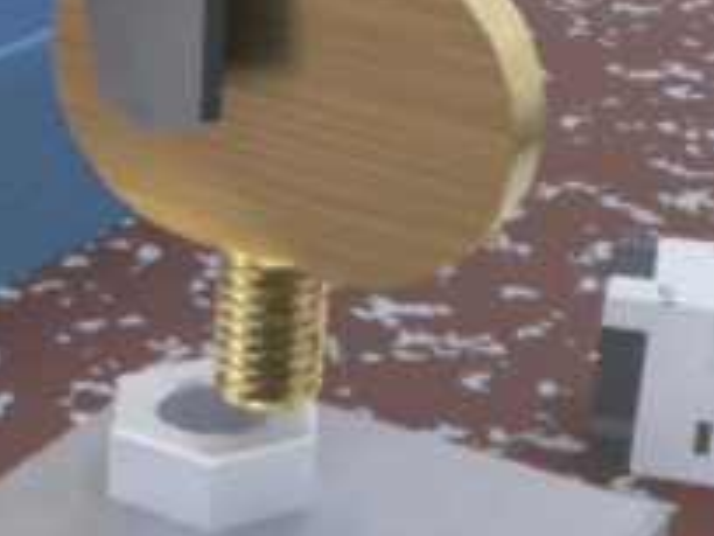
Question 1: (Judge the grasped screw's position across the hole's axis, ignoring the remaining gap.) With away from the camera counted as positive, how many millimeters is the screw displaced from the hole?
-1.3 mm

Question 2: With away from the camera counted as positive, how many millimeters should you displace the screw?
1.3 mm

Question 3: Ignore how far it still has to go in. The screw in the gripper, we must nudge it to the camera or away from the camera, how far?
Away from the camera, 1.3 mm.

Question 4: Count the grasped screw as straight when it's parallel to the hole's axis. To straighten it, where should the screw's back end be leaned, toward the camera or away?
It should be leaned away from the camera.

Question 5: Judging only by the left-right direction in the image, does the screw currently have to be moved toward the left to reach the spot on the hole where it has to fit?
Yes

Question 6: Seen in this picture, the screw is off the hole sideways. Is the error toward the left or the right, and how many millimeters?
Toward the right, 4.7 mm
